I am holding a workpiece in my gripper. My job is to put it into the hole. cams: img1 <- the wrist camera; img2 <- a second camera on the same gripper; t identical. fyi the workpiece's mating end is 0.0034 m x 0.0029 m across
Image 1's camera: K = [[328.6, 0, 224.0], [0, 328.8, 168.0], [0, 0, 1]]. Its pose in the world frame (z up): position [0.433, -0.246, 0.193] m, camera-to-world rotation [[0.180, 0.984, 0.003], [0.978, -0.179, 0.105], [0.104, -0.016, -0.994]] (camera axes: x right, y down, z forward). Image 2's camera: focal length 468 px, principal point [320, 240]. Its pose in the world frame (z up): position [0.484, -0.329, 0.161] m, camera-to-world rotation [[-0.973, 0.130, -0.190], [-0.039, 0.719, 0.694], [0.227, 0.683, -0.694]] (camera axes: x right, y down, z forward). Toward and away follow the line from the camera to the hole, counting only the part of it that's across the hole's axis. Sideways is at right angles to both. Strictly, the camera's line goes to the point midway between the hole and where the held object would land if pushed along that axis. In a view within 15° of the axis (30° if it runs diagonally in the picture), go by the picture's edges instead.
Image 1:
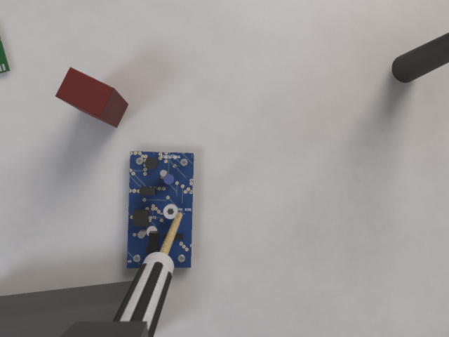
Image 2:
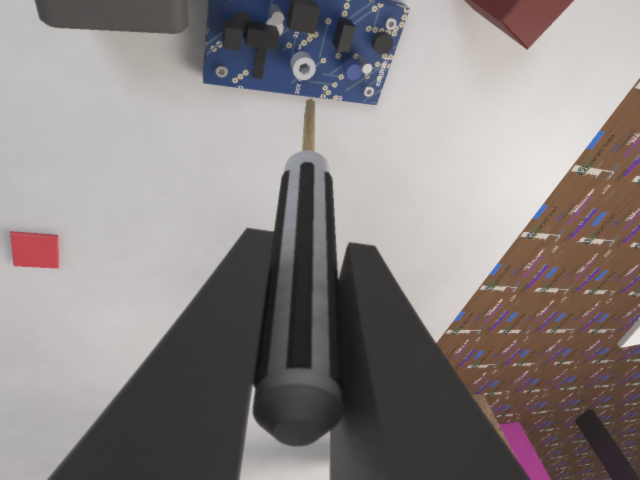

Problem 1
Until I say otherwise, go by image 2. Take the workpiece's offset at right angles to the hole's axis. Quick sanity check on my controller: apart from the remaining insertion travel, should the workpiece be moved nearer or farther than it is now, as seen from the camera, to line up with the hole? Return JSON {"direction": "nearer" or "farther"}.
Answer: {"direction": "nearer"}
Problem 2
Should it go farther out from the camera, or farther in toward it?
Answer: Farther in toward the camera, 4 mm.
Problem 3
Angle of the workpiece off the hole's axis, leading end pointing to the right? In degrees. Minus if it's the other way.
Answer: 8.1
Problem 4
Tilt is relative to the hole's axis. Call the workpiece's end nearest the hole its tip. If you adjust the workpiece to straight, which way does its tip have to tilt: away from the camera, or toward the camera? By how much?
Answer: Toward the camera, 14.1 degrees
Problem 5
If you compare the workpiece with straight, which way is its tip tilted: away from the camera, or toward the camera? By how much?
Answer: Away from the camera, 14.1 degrees
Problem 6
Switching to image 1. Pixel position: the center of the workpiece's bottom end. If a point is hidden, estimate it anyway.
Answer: [179, 214]
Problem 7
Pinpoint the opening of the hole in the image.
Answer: [170, 211]
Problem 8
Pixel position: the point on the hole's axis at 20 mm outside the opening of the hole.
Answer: [168, 216]
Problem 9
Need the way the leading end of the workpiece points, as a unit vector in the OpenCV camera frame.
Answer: [0.02, -0.24, 0.97]
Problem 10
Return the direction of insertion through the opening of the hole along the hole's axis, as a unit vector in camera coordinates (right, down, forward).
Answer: [-0.10, 0.02, 0.99]
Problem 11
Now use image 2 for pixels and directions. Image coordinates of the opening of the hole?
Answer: [304, 69]
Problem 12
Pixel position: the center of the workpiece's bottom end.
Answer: [310, 103]
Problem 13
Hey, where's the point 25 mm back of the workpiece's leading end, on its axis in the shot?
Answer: [309, 132]
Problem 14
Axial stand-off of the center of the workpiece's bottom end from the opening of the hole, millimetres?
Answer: 14 mm
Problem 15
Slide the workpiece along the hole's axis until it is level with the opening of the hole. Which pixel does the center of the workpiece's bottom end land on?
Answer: [301, 83]
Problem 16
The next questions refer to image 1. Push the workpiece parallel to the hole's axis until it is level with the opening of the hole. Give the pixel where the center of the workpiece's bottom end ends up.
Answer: [180, 211]
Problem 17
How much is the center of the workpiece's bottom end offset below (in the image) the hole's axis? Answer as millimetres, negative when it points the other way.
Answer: 0
